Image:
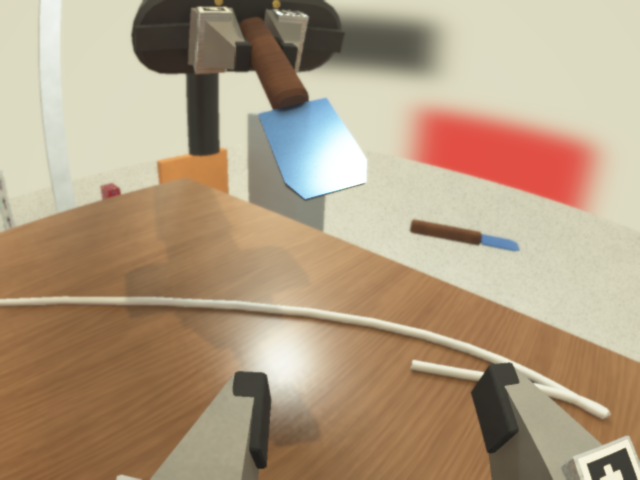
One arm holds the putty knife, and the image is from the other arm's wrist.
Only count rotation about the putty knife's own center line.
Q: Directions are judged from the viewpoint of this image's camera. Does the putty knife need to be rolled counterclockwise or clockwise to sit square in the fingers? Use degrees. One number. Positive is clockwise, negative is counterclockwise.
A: 15.9
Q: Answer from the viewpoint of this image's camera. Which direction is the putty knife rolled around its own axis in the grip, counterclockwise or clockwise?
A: Counterclockwise
